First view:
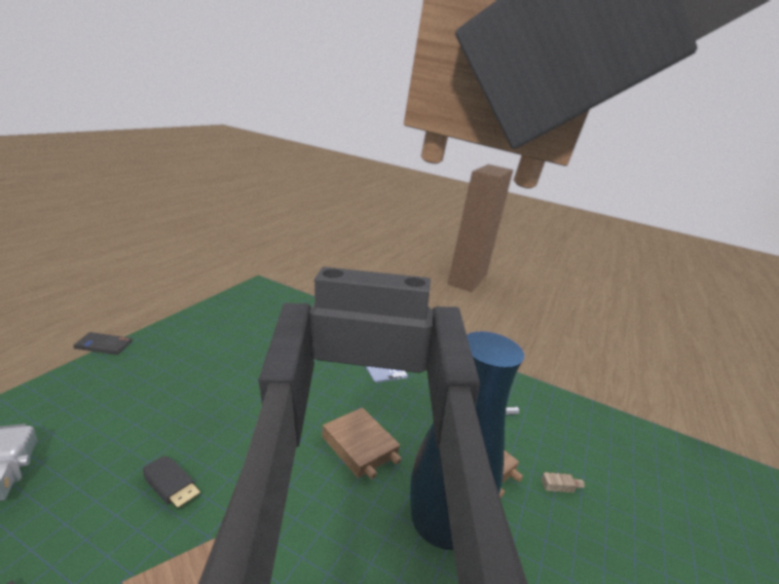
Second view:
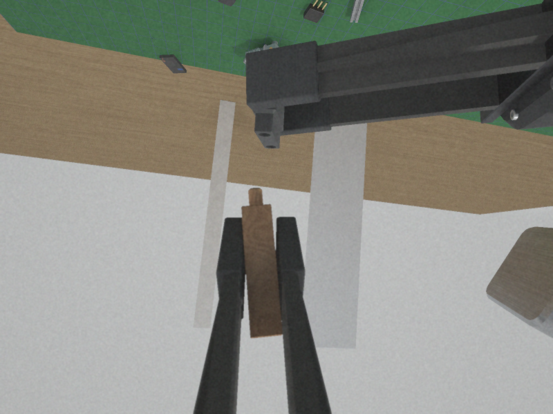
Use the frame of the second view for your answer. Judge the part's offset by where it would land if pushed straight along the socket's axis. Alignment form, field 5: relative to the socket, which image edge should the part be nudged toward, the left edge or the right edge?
Right edge
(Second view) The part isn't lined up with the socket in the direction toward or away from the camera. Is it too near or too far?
Too near
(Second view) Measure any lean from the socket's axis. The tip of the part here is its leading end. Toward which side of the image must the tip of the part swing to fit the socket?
Right
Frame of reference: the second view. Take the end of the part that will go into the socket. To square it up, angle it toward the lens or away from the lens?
Toward the lens
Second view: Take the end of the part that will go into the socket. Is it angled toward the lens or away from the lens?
Away from the lens
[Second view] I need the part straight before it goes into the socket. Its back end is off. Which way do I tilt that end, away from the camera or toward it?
Away from the camera.
